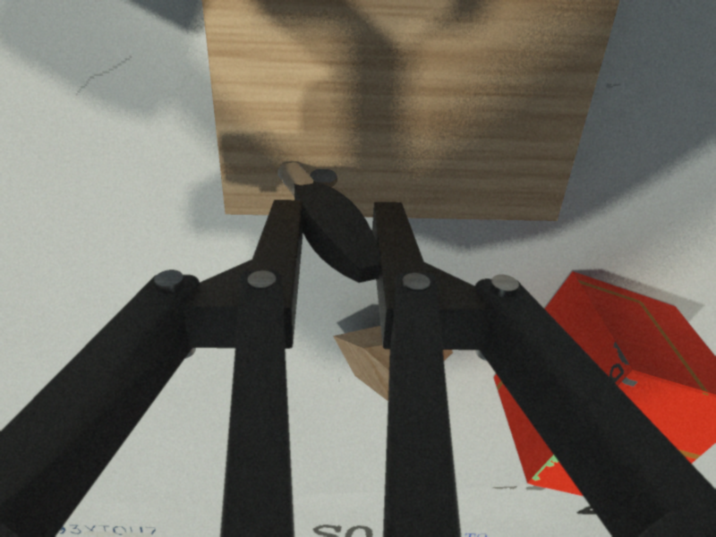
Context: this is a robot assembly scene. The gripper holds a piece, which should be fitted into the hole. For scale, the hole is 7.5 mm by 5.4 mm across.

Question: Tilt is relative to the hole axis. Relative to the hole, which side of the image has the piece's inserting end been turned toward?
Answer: Left
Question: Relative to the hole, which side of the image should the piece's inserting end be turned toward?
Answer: Right
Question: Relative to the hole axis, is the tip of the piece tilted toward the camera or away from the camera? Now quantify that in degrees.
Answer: away, 3.7°
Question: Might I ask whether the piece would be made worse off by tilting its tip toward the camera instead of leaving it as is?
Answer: No
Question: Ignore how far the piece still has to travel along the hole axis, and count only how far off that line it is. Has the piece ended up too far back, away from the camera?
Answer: No
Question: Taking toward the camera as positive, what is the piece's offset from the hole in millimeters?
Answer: 2 mm
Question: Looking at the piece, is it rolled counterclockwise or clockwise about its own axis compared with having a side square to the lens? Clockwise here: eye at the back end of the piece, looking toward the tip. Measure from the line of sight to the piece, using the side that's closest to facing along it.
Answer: clockwise
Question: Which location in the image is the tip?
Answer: x=289, y=170
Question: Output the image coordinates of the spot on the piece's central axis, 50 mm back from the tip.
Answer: x=369, y=271
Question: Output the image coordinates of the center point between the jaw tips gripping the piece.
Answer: x=337, y=219
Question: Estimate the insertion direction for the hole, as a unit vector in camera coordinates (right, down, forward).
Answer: [-0.03, -0.57, 0.82]
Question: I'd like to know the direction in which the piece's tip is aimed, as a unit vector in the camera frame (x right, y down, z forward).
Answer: [-0.39, -0.52, 0.76]
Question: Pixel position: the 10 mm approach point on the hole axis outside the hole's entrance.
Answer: x=322, y=196
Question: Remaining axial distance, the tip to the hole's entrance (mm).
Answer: 2 mm
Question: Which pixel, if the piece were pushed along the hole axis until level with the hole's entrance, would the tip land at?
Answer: x=290, y=168
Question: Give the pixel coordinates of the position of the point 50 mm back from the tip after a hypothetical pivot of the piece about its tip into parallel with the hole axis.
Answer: x=271, y=286
